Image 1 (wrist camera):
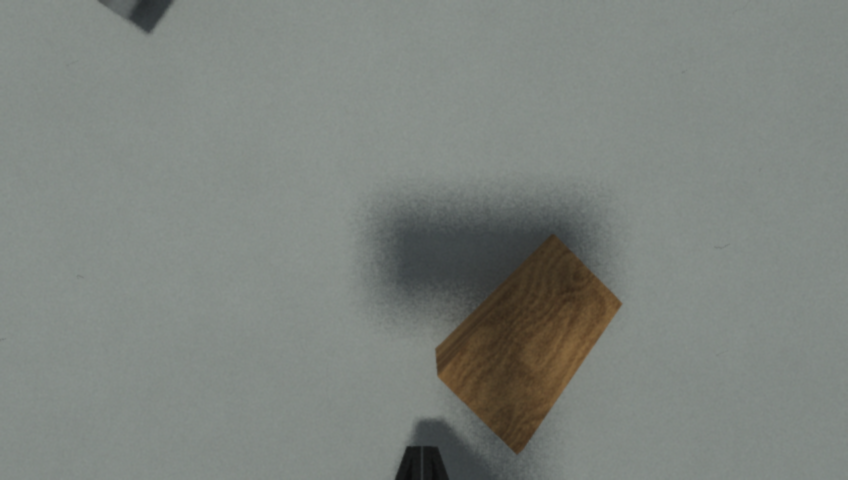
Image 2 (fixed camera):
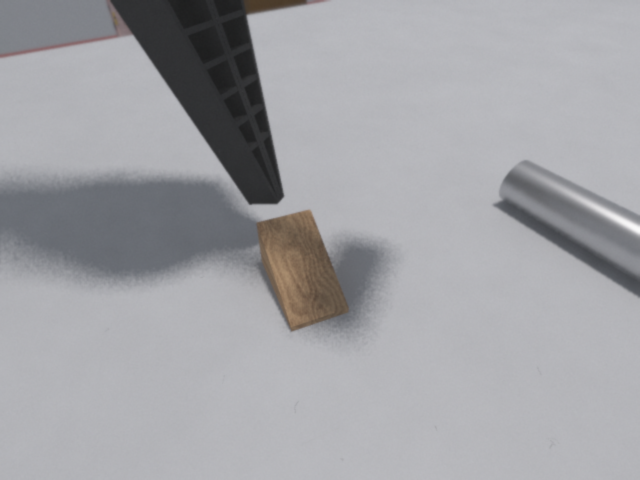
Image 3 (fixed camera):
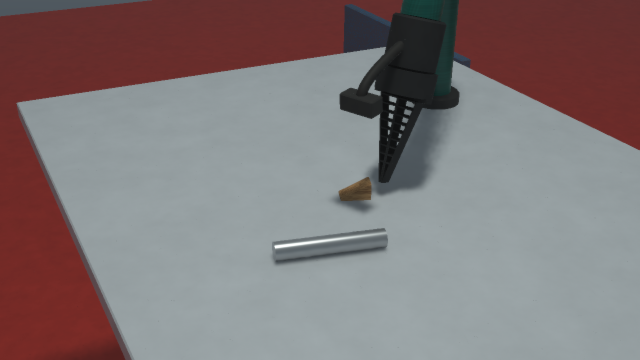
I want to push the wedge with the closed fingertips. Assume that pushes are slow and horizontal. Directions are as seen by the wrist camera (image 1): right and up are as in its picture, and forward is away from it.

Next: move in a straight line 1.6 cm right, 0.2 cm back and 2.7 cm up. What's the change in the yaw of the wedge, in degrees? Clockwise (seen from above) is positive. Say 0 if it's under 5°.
28
